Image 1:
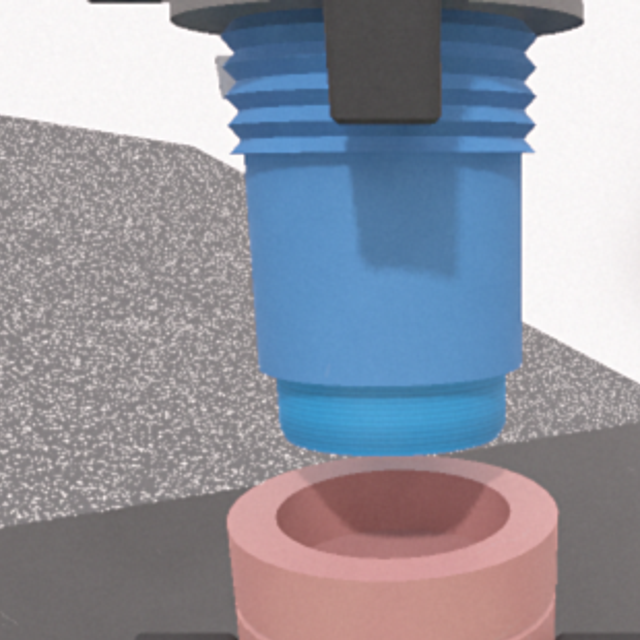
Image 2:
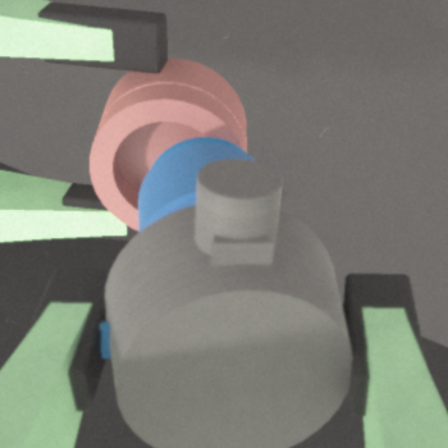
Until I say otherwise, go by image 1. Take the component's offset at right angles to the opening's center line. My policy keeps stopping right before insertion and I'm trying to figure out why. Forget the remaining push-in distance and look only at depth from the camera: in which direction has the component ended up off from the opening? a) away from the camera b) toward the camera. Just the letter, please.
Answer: a

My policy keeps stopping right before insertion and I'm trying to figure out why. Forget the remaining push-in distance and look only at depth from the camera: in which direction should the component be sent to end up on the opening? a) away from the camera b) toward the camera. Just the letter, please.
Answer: b

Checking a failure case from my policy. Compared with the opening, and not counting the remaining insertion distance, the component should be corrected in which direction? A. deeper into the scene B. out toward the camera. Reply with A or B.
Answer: B

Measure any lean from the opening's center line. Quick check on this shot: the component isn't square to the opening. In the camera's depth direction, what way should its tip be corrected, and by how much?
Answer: Away from the camera, 7°
